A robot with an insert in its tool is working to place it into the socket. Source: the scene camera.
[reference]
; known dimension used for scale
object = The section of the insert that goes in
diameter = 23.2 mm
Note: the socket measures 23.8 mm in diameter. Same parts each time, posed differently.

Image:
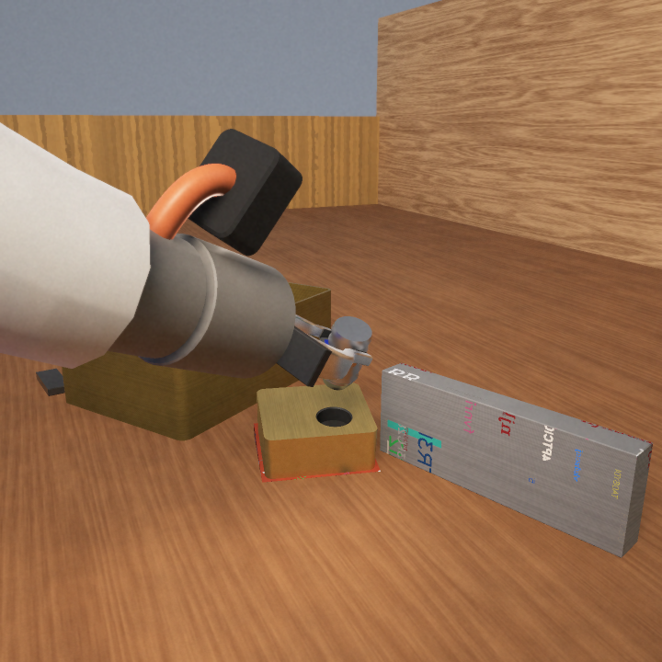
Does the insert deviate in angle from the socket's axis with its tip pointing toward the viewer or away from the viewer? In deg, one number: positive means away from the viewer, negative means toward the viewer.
13
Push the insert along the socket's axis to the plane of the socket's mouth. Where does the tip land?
(334, 416)

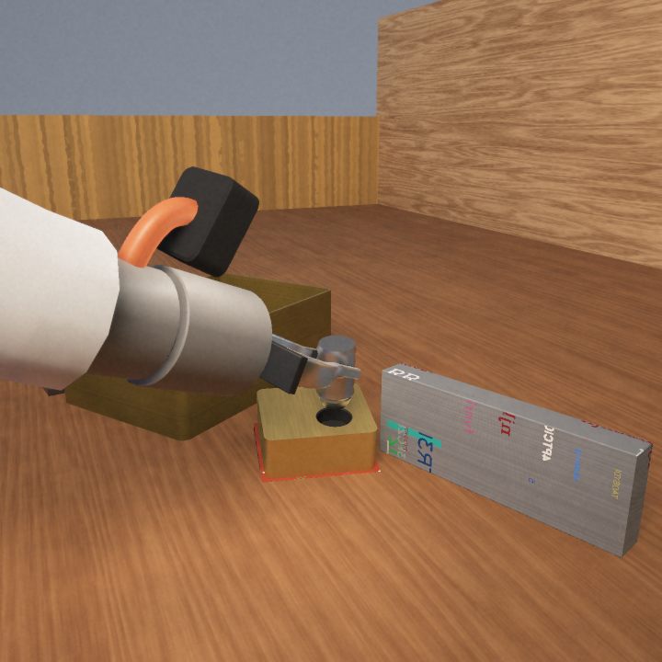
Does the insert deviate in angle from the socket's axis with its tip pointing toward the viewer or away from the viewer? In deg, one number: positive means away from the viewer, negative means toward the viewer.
0
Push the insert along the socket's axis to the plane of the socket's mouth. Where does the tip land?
(334, 411)

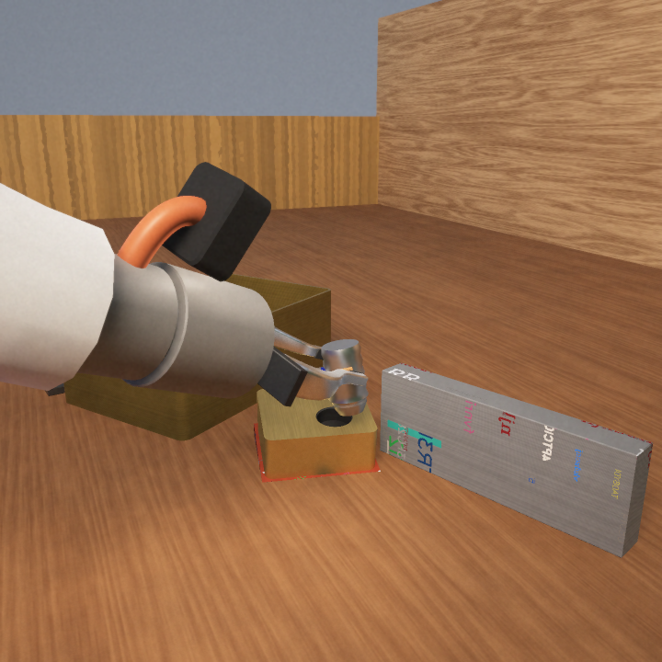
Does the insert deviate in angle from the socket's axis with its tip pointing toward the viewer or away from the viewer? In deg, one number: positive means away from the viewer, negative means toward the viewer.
-11
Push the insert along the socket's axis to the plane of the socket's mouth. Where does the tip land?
(350, 426)

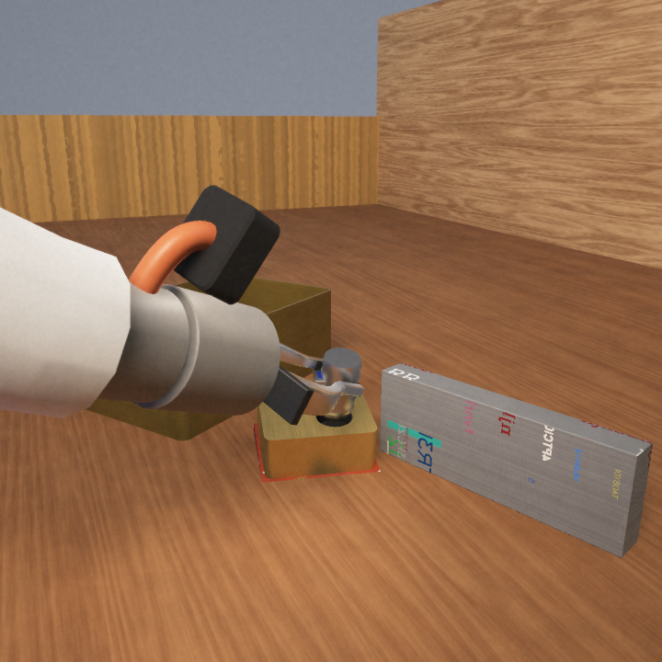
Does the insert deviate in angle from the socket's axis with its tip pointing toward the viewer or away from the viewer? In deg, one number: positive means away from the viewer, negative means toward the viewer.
5
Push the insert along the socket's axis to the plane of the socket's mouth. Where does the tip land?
(334, 415)

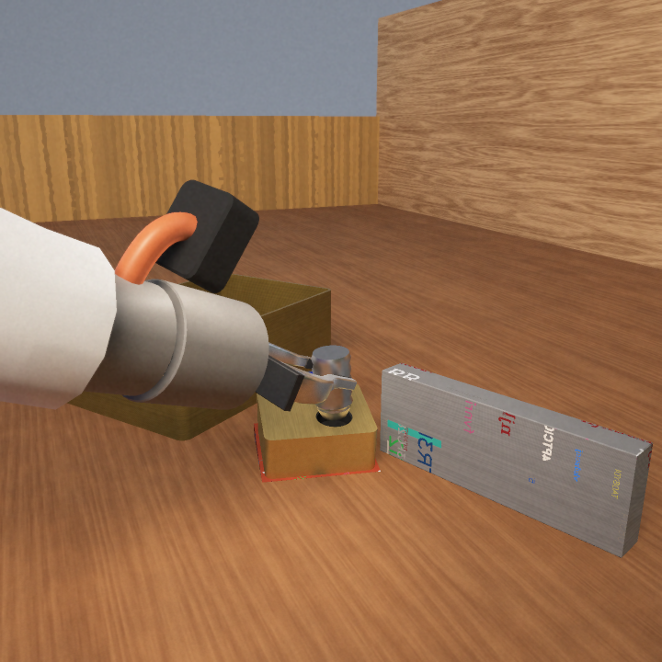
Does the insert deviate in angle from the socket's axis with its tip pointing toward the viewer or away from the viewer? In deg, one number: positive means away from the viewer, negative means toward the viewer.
-4
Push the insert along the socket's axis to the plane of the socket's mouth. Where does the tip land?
(334, 416)

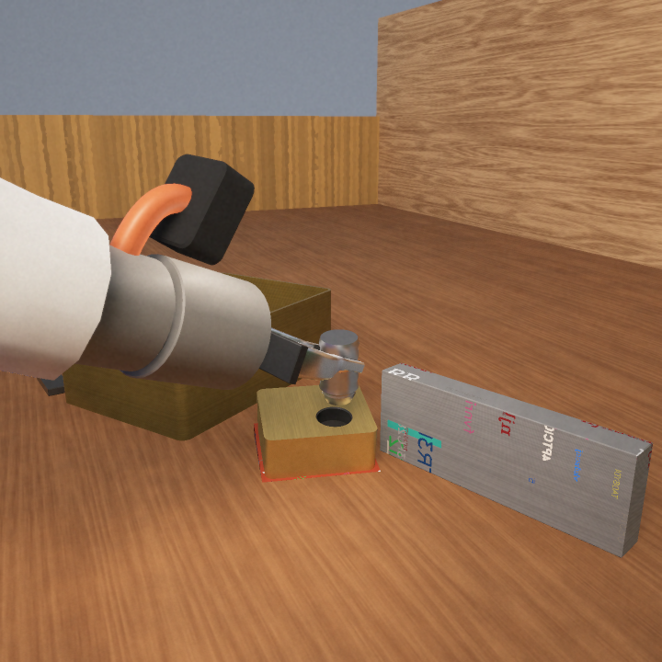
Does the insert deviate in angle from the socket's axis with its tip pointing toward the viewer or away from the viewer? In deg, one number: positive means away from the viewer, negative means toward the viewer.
-1
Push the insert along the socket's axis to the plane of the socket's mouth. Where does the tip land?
(338, 417)

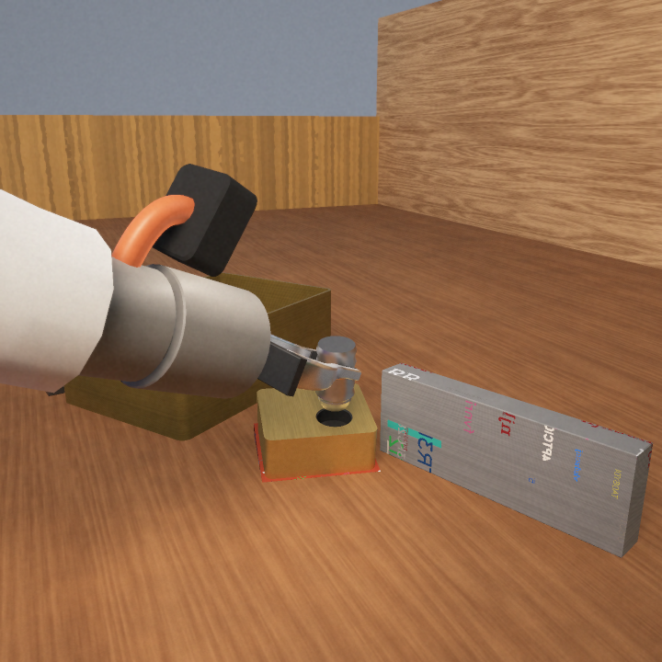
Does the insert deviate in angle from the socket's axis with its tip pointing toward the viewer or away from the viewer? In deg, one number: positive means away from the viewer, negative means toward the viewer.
0
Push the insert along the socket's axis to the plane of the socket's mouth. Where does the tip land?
(334, 416)

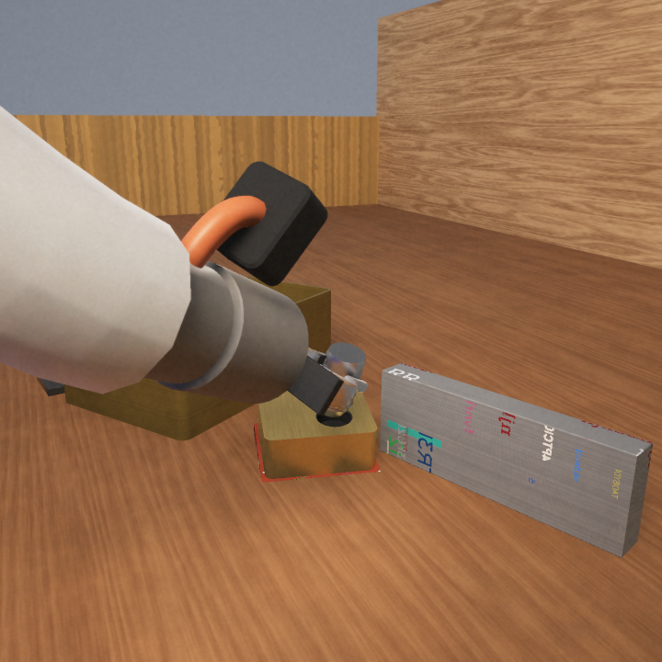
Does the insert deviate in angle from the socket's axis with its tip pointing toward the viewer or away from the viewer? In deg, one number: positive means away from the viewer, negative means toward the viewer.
3
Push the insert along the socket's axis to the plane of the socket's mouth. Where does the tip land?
(330, 419)
